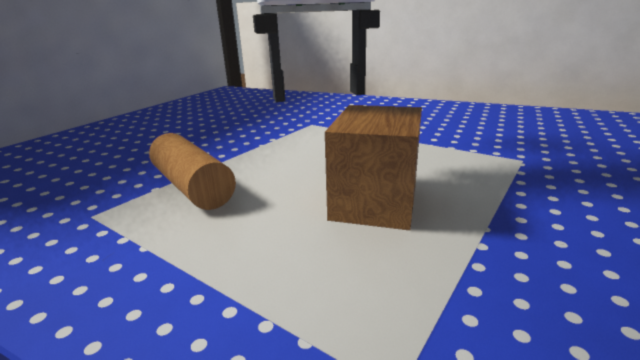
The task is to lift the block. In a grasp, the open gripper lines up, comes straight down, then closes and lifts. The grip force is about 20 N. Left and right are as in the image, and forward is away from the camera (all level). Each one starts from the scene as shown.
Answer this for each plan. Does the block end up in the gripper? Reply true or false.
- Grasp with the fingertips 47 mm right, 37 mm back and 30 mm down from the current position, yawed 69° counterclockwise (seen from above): false
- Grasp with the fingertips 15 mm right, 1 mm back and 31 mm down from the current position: false
